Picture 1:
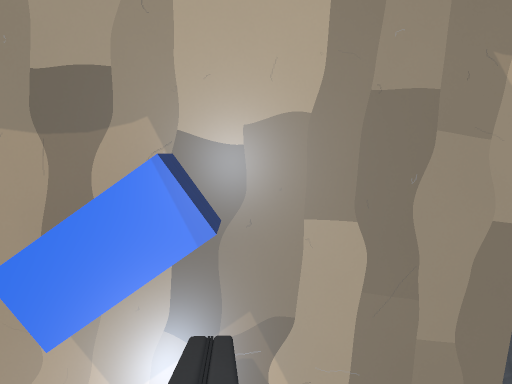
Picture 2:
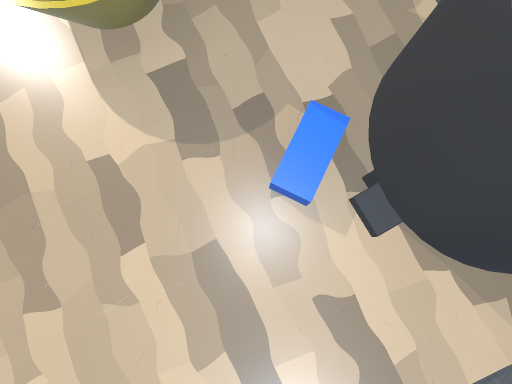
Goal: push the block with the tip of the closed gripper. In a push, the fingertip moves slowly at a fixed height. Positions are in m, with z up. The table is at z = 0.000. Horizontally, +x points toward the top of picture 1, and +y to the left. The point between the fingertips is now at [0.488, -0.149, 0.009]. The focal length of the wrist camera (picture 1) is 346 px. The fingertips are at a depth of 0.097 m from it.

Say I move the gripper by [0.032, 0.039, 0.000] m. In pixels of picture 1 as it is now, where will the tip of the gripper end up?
[62, 265]

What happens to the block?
It slides, and turns clockwise by about 40° (seen from above).
